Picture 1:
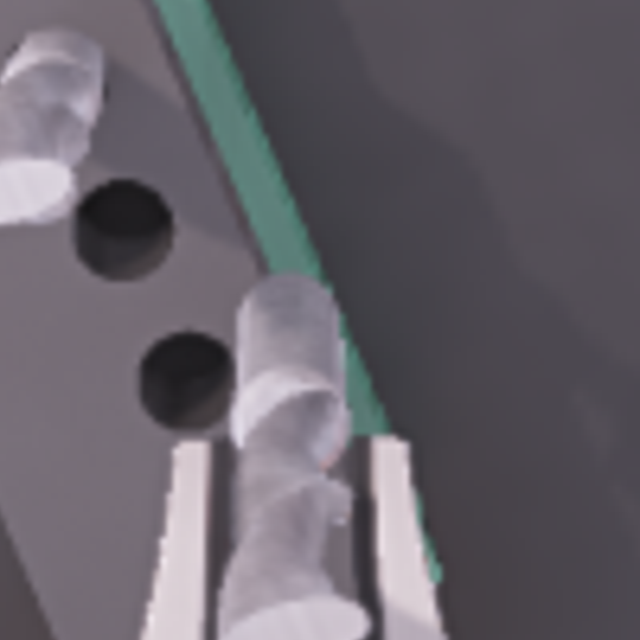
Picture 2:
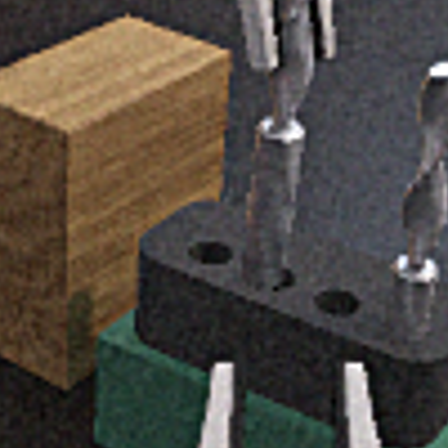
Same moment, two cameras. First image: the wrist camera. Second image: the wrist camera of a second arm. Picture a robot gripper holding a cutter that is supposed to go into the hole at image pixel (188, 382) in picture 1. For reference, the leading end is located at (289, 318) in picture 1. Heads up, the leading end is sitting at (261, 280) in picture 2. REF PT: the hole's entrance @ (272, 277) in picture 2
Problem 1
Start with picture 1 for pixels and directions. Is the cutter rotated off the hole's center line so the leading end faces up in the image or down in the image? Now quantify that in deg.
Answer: 0°
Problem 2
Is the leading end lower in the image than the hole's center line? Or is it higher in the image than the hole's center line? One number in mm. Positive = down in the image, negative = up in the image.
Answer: -7.5
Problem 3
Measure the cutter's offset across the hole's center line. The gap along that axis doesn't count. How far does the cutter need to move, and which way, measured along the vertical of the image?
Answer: 7.5 mm toward the bottom
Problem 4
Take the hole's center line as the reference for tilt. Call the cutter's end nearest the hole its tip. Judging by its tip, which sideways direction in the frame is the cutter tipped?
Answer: Right
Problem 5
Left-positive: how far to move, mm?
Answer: 9.1 mm
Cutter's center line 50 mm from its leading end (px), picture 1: (291, 494)
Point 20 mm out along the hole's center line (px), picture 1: (188, 445)
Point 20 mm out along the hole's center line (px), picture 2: (281, 194)
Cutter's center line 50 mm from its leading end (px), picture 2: (291, 46)
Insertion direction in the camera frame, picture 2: [-0.08, 0.92, 0.39]
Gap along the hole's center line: 6.5 mm
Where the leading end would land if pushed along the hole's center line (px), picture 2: (258, 307)
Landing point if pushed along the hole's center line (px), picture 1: (286, 301)
